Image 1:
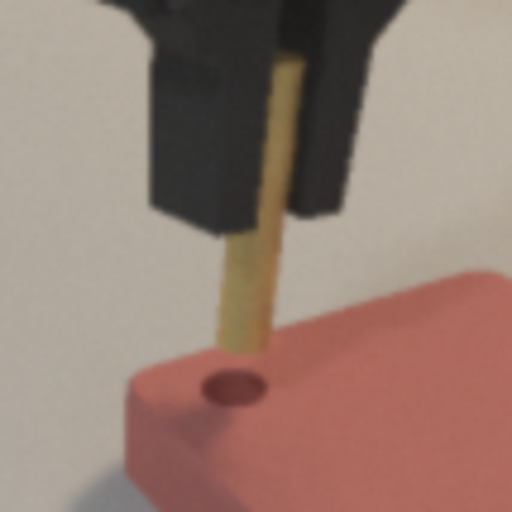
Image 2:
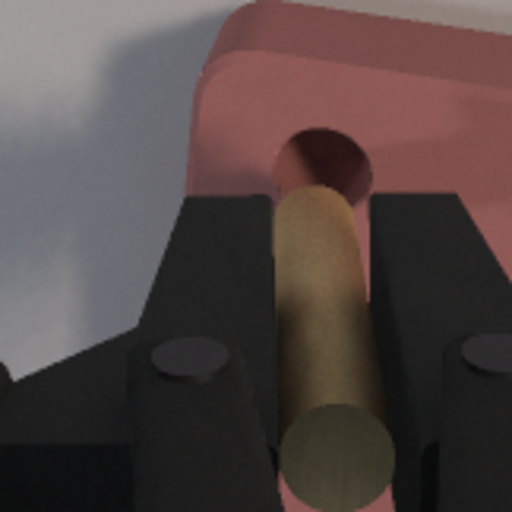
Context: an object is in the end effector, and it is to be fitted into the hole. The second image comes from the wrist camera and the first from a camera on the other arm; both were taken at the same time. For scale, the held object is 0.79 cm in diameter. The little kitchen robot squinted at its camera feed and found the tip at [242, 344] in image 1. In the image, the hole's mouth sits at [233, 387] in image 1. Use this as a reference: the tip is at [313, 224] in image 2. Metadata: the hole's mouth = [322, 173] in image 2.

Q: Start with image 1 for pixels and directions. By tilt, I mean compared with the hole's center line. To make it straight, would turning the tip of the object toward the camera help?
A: No
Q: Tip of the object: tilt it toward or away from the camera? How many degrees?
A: Away, 12°
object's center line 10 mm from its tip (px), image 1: [250, 275]
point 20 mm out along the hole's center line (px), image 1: [243, 264]
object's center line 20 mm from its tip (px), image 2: [323, 323]
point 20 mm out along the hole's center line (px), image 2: [298, 285]
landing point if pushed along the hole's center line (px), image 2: [322, 183]
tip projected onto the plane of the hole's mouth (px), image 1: [238, 391]
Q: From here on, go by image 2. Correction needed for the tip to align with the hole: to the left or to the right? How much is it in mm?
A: 0.3 mm left
